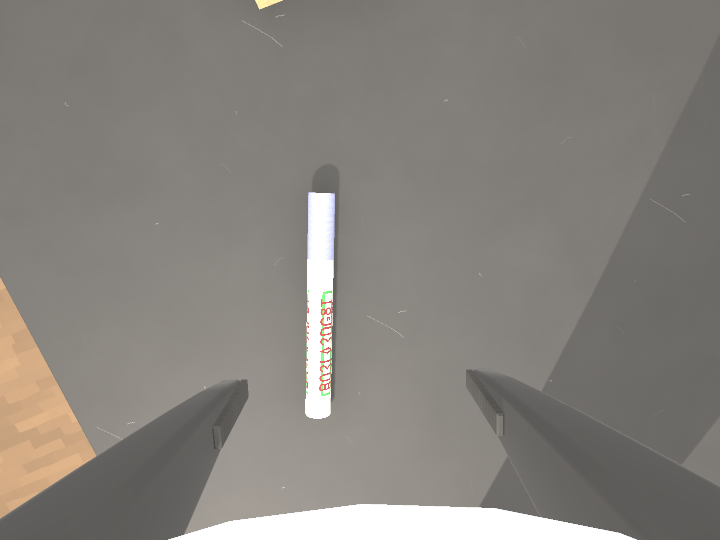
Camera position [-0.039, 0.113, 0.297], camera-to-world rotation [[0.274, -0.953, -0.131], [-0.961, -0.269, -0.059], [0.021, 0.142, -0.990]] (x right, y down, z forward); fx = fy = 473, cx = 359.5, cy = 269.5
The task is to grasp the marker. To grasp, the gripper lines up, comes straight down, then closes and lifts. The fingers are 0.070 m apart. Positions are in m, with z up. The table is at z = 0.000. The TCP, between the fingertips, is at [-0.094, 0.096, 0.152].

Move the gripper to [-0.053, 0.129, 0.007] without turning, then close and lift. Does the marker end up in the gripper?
Yes.

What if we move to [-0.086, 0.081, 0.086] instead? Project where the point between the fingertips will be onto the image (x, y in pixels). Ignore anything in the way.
[389, 321]

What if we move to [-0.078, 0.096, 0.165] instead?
[372, 350]

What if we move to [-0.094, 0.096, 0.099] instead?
[355, 336]

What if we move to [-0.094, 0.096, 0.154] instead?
[357, 386]
